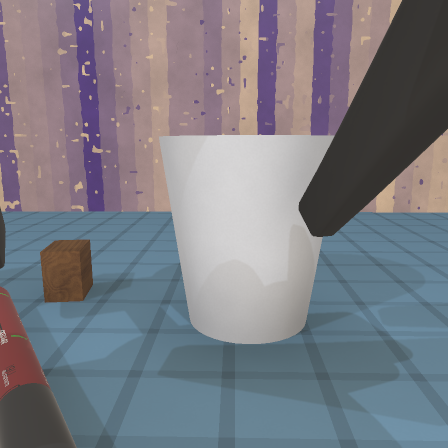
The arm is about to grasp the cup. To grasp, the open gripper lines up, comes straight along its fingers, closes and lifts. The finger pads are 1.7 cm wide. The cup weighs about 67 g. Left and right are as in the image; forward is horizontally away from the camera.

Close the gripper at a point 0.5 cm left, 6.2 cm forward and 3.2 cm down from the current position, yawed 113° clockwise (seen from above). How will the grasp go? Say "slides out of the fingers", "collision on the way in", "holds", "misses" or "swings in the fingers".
slides out of the fingers
